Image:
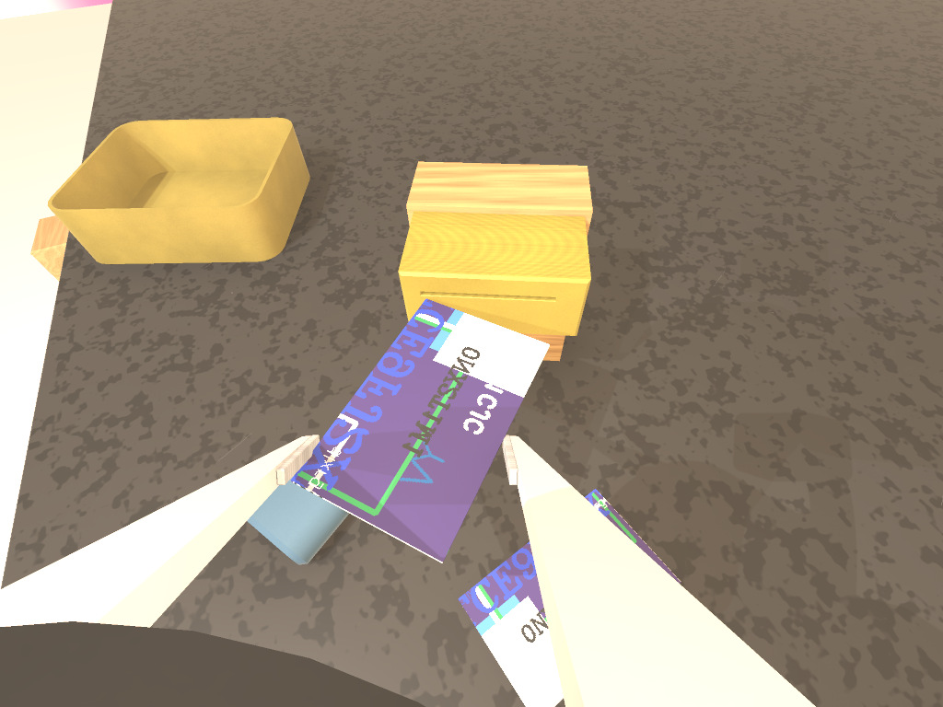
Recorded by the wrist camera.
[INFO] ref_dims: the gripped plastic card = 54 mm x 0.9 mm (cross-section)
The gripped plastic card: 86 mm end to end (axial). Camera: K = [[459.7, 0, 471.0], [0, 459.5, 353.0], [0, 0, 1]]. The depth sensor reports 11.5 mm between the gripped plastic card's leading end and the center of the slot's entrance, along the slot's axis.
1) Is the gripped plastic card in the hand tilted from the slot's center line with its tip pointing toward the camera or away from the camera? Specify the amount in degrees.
2 degrees toward
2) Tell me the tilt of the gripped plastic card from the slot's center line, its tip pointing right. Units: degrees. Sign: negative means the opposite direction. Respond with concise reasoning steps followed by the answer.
Tip at [485, 321]
50 mm back along its center line: [422, 422]
If it were straight, that would be at [476, 435]
The difference has a component of 54.6 px left
At about 2.98 px/mm, that's 54.6 / 2.98 = 18.3 mm
Its tail end leans asin(18.3 / 50) = 21° that way, so its tip points right
So: +21
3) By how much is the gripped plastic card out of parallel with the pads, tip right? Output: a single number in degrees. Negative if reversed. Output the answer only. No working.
+26
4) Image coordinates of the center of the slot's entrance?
[487, 296]
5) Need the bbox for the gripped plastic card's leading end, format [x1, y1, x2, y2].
[429, 299, 546, 344]
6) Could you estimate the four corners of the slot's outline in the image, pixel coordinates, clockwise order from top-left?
[421, 291], [555, 297], [554, 301], [421, 295]
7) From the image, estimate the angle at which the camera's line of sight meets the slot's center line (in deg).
46
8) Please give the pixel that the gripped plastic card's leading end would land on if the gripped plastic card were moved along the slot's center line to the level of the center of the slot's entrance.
[487, 299]
